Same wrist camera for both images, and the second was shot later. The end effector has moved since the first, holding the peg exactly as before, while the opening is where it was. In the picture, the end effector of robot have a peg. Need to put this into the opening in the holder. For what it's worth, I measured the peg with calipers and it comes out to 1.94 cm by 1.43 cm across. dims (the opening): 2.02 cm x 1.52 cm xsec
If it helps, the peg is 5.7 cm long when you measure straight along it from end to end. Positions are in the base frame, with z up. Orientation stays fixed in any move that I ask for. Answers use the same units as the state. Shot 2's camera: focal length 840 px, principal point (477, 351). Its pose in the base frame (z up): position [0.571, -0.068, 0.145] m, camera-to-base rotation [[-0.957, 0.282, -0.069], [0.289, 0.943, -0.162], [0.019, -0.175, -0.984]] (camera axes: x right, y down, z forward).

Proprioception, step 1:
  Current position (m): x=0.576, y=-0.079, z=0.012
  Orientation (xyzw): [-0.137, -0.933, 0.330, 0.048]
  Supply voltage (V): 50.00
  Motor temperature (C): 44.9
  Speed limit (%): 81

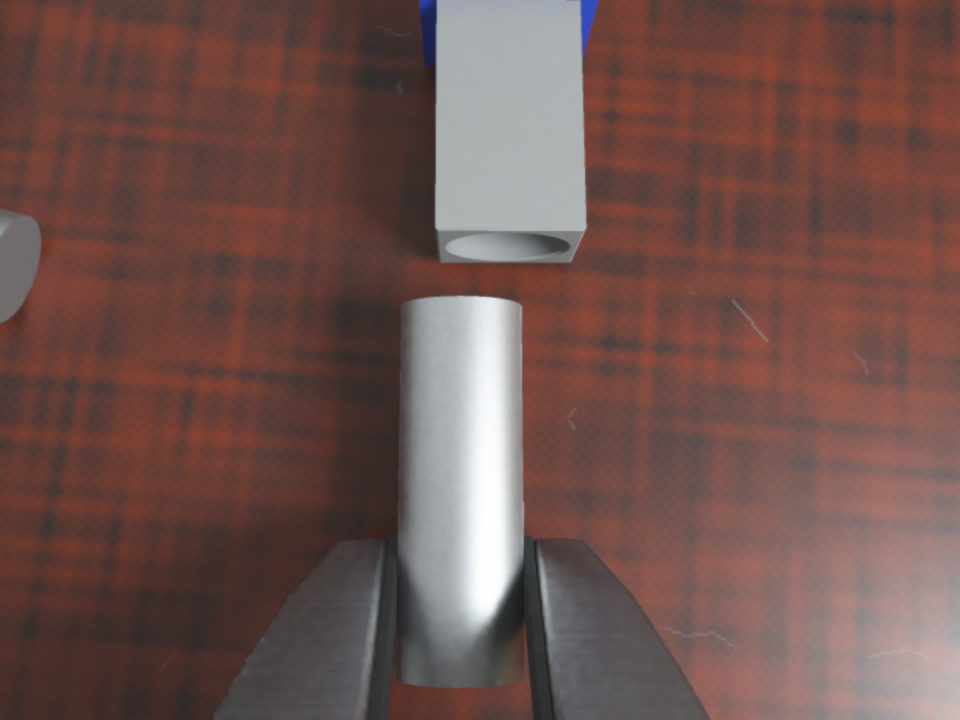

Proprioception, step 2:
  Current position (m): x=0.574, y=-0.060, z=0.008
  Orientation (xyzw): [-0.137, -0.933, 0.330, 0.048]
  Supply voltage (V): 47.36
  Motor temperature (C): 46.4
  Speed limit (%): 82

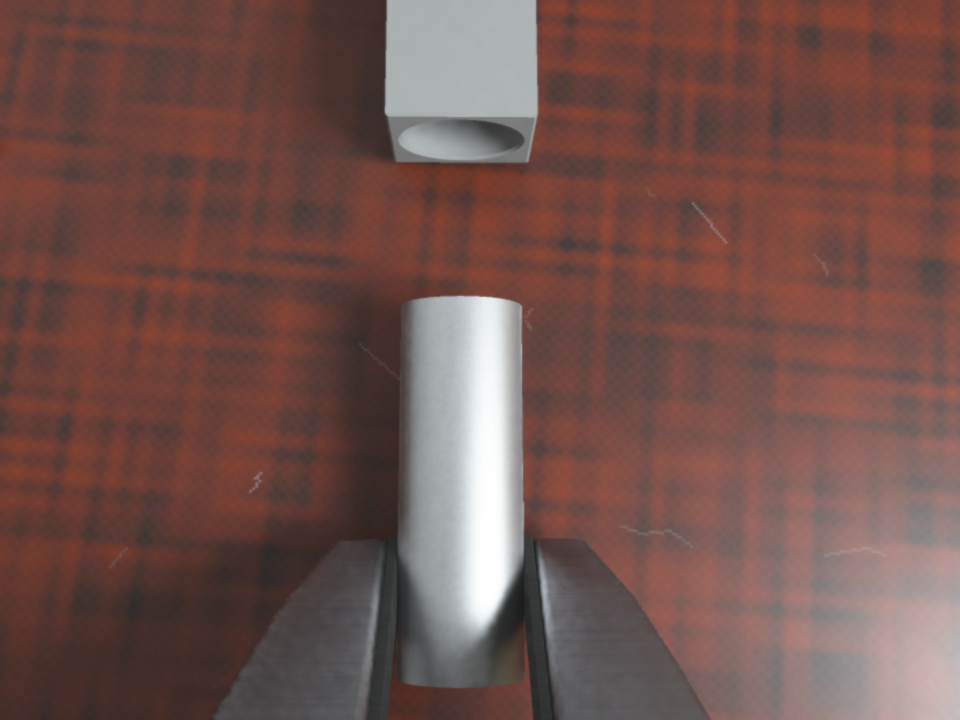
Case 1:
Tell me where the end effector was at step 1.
x=0.576, y=-0.079, z=0.012

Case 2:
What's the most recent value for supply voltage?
47.36 V

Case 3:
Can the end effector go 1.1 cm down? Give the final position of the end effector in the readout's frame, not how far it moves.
x=0.574, y=-0.060, z=-0.003

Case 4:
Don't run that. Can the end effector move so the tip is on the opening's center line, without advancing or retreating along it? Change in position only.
x=0.000, y=0.000, z=0.000
